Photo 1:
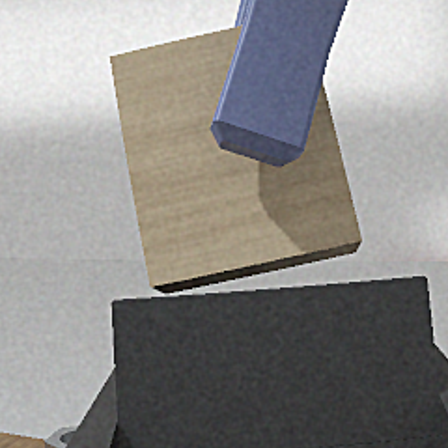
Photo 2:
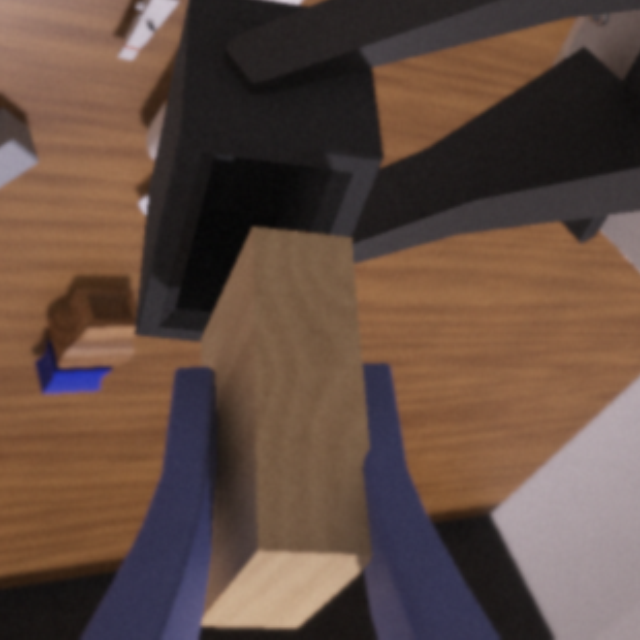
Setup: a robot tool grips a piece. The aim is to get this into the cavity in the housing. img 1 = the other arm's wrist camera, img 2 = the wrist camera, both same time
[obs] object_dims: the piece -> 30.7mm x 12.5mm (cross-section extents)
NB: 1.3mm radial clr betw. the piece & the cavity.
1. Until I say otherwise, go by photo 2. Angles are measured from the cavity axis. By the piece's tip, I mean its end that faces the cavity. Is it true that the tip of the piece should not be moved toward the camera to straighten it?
Yes
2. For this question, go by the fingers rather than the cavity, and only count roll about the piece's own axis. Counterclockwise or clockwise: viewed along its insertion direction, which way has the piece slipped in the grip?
It has slipped clockwise in the grip.
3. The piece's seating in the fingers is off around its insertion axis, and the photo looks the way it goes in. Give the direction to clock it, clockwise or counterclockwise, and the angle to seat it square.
counterclockwise, 15°
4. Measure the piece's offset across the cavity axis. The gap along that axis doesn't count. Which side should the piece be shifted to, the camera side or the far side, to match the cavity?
The camera side, 2 mm.
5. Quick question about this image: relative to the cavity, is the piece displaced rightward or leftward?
It's displaced rightward.
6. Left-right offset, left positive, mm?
-3 mm
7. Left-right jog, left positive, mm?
3 mm
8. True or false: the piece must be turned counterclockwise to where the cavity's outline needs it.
True
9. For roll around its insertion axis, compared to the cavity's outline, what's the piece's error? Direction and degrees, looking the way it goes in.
Clockwise 2°
